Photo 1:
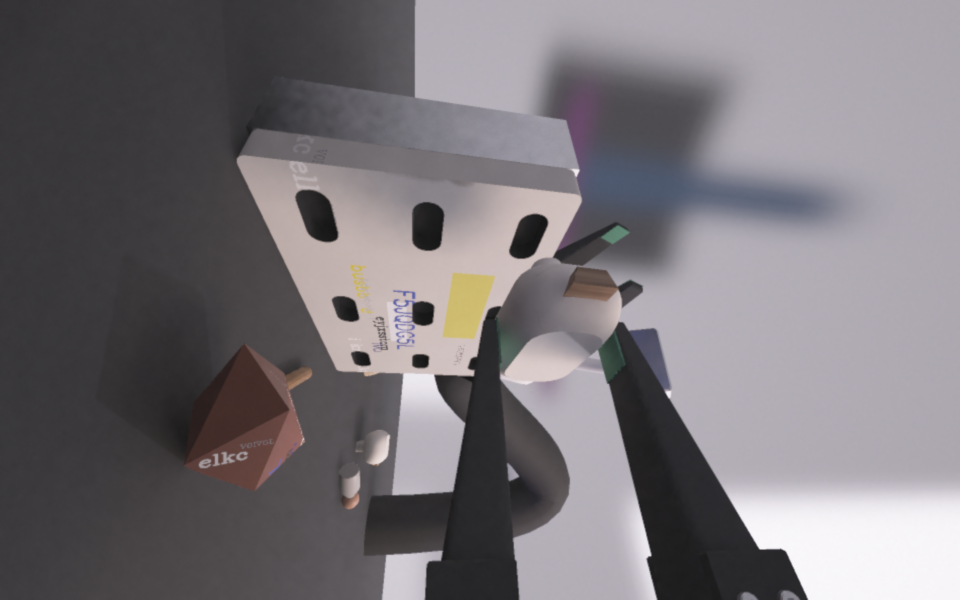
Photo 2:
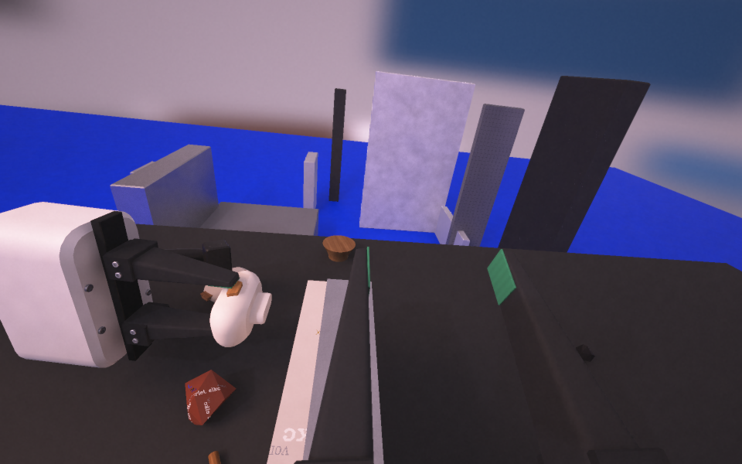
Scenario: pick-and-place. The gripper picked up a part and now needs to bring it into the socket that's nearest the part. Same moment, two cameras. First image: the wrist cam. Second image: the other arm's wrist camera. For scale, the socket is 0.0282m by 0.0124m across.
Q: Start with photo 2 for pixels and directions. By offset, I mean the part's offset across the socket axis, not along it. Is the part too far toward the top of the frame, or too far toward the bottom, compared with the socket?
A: Too far toward the top
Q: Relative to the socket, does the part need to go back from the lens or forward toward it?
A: Forward toward the lens, 5.7 mm.
